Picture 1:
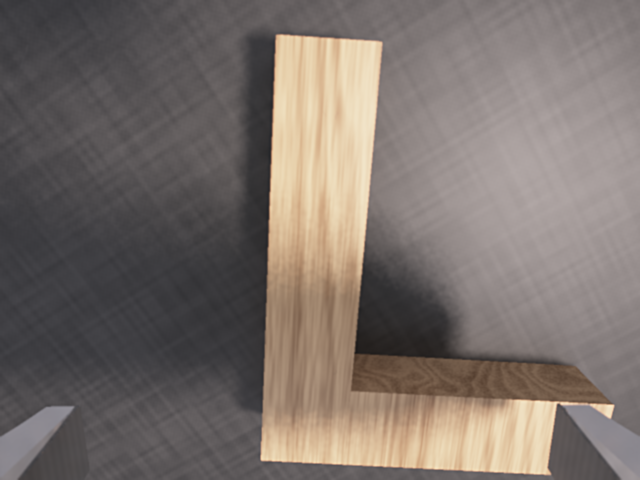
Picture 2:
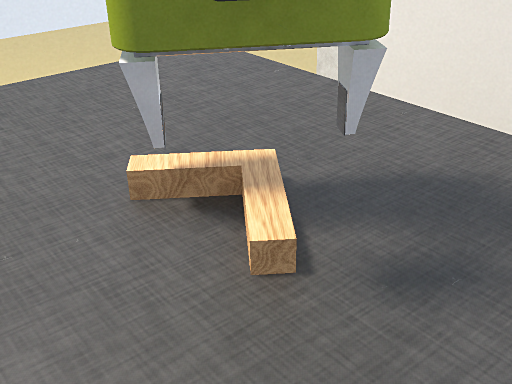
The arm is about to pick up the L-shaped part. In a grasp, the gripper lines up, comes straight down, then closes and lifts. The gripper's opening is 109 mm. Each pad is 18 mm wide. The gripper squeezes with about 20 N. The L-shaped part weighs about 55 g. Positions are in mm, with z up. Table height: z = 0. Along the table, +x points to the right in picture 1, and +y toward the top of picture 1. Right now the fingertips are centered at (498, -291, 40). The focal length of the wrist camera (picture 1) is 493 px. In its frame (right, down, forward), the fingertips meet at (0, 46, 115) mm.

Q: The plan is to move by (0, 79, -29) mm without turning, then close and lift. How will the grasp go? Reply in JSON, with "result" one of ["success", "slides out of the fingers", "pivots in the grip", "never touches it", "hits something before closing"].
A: {"result": "success"}
